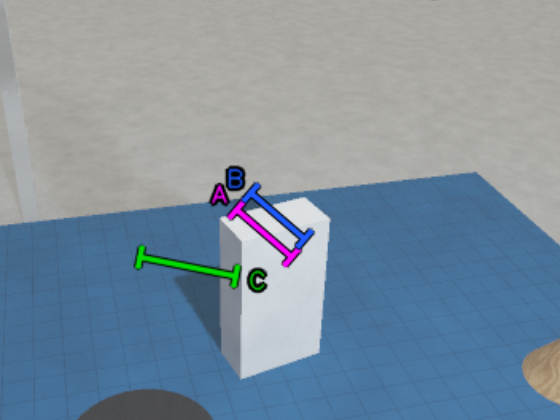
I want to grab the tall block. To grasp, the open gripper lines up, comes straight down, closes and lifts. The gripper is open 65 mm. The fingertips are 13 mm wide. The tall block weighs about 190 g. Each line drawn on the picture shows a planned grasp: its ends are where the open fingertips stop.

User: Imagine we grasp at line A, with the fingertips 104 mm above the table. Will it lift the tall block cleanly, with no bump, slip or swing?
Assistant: Yes
